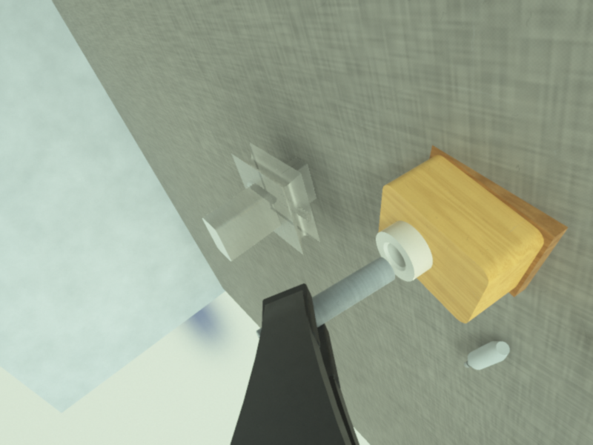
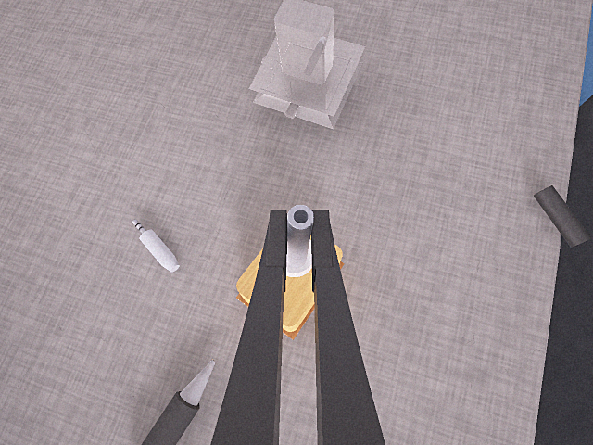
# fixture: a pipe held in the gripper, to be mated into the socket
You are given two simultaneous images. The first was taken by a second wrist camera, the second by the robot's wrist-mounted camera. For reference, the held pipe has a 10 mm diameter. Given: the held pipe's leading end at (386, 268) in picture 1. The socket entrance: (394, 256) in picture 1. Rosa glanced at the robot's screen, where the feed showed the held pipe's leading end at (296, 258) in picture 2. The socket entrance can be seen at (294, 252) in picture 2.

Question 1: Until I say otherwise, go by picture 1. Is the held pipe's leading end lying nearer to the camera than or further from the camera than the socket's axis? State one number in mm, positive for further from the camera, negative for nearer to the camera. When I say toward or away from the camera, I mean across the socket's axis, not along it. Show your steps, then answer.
Picture 1: tip at (386, 268), socket at (394, 256)
Picture 2: tip at (296, 258), socket at (294, 252)
Let g be the gap along the axis, d the offset away from picture 1's camera, and s the offset downward in picture 1
s ≈ 2.1 mm
In picture 1 it looks 4.9 mm out along the axis: 0.92 g + 0.4 d = 4.9
In picture 2 it looks -3.3 mm out along the axis: 0.31 g + 0.82 d - 0.48 s = -3.3
Solving: g = 7.8 mm, d = -5.8 mm
So: -5.8
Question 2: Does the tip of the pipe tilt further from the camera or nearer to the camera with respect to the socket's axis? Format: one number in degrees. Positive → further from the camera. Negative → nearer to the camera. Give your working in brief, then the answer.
If it were straight, the pipe would be seen about 68° from end-on
It's seen about 67° from end-on
Its back end leans 68 - 67 = 1° nearer to the camera, so its tip points further from the camera
So: 1
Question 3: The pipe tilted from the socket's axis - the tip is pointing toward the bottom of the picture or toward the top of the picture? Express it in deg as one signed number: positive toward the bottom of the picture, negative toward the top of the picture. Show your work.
Tip at (386, 268)
30 mm back along its center line: (319, 309)
If it were straight, that would be at (321, 311)
The difference has a component of 2.6 px toward the top of the picture
At about 2.85 px/mm, that's 2.6 / 2.85 = 0.9 mm
Its back end leans asin(0.9 / 30) = 2° that way, so its tip points toward the bottom of the picture
So: 2
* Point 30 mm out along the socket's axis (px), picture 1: (332, 297)
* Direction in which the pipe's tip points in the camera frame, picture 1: [0.85, -0.46, 0.26]
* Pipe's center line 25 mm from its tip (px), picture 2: (298, 242)
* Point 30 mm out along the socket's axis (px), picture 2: (293, 232)
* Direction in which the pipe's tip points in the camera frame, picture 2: [-0.03, 0.37, 0.93]
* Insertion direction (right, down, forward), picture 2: [0.00, 0.37, 0.93]
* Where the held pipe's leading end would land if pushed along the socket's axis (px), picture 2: (296, 263)
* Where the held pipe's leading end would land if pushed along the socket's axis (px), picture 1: (402, 257)
